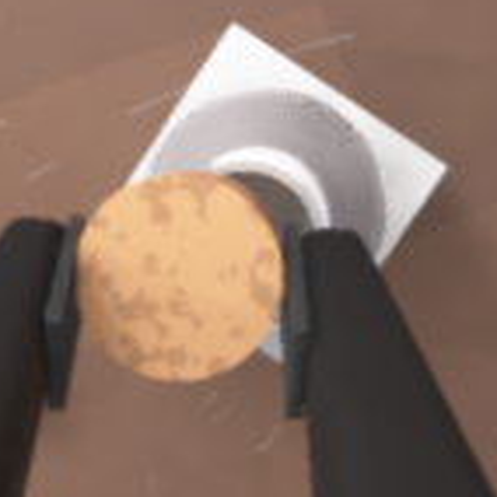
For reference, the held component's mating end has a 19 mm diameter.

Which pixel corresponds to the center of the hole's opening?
(244, 241)

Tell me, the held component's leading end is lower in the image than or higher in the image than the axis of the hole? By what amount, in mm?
higher, 2.1 mm

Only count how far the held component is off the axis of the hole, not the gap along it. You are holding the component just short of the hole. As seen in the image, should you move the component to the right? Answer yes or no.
Yes

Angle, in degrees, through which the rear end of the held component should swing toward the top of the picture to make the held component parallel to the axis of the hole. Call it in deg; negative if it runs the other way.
0

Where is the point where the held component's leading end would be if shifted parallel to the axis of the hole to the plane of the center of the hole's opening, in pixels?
(222, 226)

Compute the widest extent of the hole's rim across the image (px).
142 px

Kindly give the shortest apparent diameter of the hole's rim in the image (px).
139 px

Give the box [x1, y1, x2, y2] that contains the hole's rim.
[173, 170, 315, 311]

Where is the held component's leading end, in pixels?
(207, 243)
